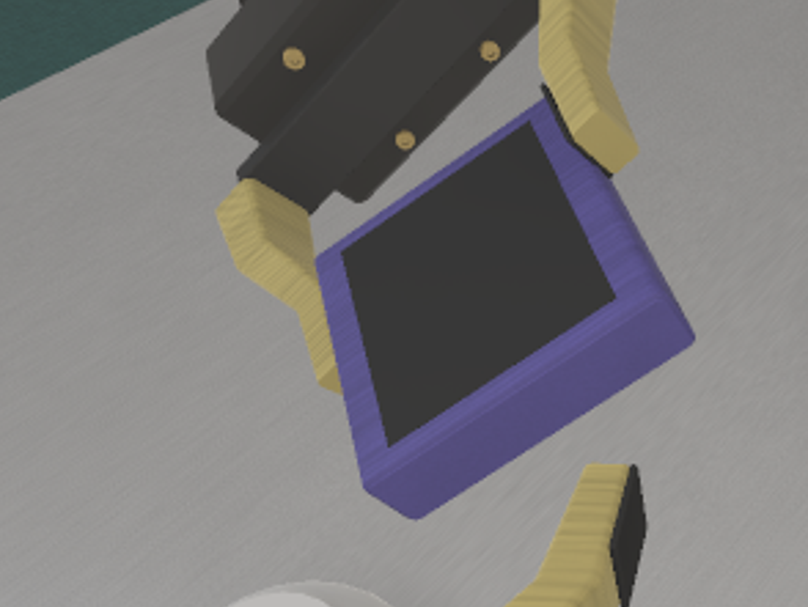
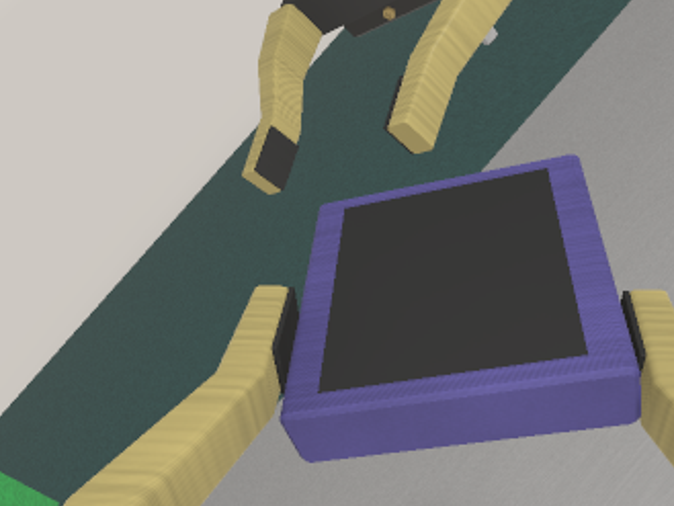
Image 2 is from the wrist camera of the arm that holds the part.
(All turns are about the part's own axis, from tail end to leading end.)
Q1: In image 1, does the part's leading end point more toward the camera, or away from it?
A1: toward
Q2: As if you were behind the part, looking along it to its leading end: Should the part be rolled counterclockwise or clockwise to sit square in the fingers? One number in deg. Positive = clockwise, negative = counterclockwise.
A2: 11.7
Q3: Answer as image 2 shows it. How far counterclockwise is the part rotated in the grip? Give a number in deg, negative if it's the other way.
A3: 11.7
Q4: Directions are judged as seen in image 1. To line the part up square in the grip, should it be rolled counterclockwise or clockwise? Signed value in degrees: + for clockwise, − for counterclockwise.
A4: -11.7
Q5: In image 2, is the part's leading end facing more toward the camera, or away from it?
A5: away
